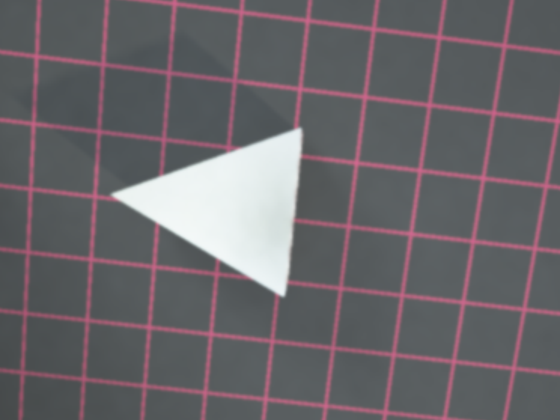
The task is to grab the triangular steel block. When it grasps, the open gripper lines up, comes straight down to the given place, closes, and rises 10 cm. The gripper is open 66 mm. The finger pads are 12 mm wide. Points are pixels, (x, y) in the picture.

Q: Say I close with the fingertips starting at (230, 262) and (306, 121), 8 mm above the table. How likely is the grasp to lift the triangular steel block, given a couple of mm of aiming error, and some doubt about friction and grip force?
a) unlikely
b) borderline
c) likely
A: c
